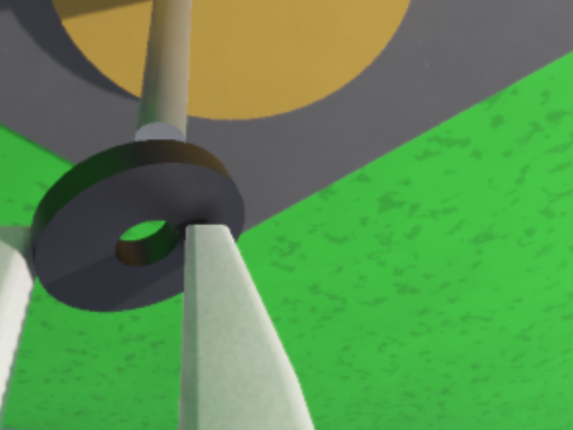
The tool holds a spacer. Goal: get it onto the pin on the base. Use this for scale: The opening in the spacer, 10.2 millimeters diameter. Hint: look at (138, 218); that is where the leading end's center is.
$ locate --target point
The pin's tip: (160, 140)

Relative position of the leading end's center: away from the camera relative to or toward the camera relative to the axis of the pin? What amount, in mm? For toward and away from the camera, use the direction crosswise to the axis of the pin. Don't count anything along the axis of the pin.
Away, 1 mm
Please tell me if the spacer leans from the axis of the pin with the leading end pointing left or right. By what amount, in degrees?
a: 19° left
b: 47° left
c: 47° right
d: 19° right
a
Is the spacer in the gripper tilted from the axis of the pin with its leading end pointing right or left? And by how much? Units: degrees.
Left, 19°
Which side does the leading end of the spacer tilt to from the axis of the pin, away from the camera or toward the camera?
Away
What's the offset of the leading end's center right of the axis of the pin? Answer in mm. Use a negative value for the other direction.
-2
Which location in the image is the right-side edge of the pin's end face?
(185, 142)
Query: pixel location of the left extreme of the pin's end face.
(135, 137)
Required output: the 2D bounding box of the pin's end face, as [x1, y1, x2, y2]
[135, 122, 185, 156]
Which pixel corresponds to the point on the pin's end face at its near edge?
(162, 122)
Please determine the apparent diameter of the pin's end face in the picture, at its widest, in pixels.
51 px
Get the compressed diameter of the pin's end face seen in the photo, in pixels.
34 px
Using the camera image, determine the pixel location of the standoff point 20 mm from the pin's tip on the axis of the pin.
(152, 231)
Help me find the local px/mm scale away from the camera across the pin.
3.7
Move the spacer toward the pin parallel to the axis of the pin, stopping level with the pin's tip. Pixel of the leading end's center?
(146, 142)
